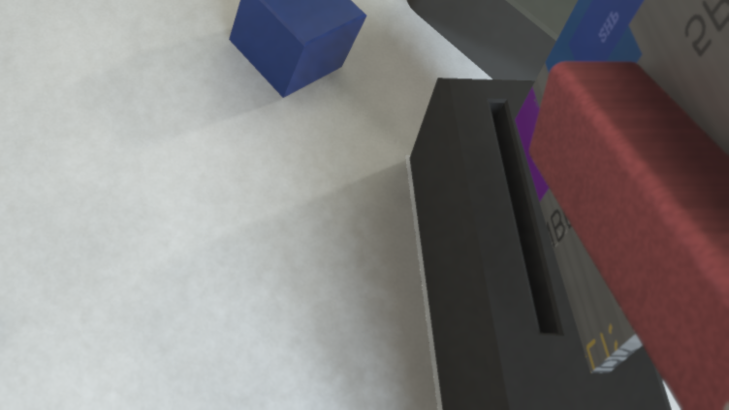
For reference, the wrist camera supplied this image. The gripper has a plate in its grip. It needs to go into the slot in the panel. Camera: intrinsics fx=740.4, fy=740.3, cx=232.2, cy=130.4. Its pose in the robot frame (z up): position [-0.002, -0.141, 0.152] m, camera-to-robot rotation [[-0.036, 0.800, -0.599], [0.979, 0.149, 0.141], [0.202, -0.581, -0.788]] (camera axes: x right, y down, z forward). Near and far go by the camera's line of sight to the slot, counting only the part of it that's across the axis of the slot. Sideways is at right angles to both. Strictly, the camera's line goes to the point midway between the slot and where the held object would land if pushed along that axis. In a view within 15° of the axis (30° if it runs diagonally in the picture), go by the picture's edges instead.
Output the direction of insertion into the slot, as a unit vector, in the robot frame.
[0.00, 0.19, -0.98]

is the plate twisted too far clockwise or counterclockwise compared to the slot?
counterclockwise

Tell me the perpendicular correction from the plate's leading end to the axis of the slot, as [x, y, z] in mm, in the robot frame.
[-9.9, -2.4, -0.5]

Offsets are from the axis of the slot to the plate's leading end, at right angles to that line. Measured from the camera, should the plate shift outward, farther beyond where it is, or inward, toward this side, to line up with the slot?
Outward

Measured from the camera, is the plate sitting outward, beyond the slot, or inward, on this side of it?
Inward

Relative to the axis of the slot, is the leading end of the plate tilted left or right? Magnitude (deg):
0.2° left

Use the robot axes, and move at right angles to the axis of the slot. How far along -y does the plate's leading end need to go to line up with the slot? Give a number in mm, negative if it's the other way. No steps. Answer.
+2.4

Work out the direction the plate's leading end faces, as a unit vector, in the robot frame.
[0.02, 0.17, -0.98]

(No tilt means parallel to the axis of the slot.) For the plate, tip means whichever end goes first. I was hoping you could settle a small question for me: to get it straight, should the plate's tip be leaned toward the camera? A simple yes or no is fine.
No

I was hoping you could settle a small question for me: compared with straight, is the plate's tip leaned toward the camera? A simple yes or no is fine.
Yes

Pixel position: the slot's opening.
(521, 204)

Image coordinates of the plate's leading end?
(555, 231)

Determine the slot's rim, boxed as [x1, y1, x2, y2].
[489, 100, 560, 332]

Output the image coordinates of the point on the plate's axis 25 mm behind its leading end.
(613, 153)

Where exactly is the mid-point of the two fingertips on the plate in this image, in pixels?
(636, 110)

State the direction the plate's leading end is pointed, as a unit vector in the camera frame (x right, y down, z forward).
[-0.03, 0.61, 0.79]

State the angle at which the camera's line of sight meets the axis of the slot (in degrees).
37.4

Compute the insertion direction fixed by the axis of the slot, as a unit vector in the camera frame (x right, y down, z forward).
[-0.01, 0.60, 0.80]

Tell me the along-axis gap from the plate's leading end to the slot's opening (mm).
6.5

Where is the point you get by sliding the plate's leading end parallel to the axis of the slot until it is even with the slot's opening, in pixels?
(543, 248)

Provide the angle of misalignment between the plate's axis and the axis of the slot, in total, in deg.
1.6
